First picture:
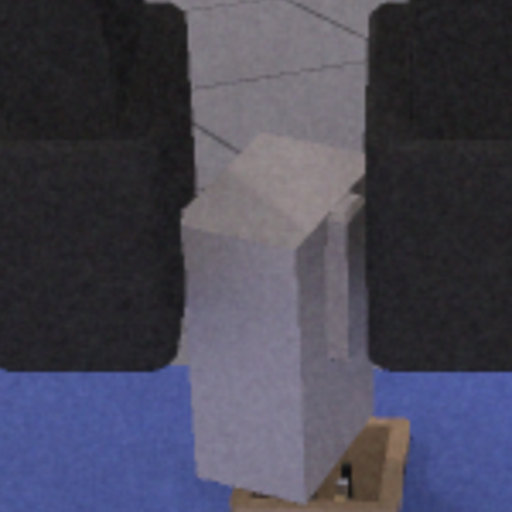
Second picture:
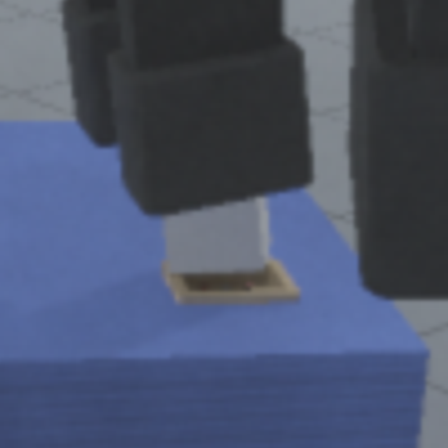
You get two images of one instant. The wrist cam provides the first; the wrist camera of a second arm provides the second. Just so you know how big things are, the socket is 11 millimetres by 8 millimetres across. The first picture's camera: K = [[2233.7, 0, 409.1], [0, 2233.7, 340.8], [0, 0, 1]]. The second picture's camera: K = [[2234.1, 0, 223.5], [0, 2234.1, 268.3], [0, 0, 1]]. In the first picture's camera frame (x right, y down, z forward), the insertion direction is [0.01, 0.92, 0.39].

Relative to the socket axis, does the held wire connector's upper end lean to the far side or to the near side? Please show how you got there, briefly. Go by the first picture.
Tip at (286, 448)
10 mm back along its center line: (281, 316)
If it were straight, that would be at (282, 303)
The difference has a component of 10.8 px to the near side
At about 6.14 px/mm, that's 10.8 / 6.14 = 1.8 mm
Its upper end leans asin(1.8 / 10) = 10° that way, so its tip points to the far side
So: near side
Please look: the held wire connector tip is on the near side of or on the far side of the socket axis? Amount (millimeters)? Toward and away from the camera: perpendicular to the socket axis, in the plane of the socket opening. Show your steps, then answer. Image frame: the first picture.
The first picture: tip at (286, 448), socket at (322, 460)
The second picture: tip at (220, 259), socket at (229, 276)
Let g be the gap along the axis, d the offset away from the first picture's camera, and s the offset to the right in the first picture
s ≈ -2.3 mm
In the first picture it looks 0.9 mm out along the axis: 0.9 g + 0.44 d = 0.9
In the second picture it looks -1.2 mm across the axis (right is positive): 0.93 d + 0.37 s = -1.2
Solving: g = 1.2 mm, d = -0.4 mm
So: near side, 0.4 mm
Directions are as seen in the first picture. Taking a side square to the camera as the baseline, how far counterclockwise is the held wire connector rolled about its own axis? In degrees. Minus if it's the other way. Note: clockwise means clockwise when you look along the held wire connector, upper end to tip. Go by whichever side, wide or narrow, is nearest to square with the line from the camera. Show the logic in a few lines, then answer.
Across its tip, its midline runs from (234, 435) to (340, 461)
Square to the camera, that would run from (228, 450) to (345, 446)
So it's rolled about 27° clockwise
So: -27
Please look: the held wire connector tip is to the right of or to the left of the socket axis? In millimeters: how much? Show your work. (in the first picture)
Tip at (286, 448), socket at (322, 460)
Gap along the axis ≈ 1.1 mm
Pushed straight in, it lands at (287, 464)
Its miss has a component of 35.6 px left
Scale that way ≈ 15.6 px/mm
Offset = 35.6 / 15.6 = 2.3 mm
So: left, 2.3 mm
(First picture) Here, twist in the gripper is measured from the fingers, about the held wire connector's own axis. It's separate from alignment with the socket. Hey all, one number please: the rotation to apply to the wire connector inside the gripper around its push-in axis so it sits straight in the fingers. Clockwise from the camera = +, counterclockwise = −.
-23°
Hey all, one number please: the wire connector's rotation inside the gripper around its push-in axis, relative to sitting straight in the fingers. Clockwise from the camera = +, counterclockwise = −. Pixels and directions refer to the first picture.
23°
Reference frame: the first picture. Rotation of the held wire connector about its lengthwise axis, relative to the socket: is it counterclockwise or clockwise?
clockwise
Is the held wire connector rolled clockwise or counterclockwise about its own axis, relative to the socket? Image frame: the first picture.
clockwise
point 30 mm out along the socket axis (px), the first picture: (310, 4)
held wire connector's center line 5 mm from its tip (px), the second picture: (216, 217)
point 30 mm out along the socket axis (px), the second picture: (250, 10)
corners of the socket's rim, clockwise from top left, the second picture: (173, 264), (269, 262), (287, 289), (188, 291)
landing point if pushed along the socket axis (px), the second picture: (219, 269)
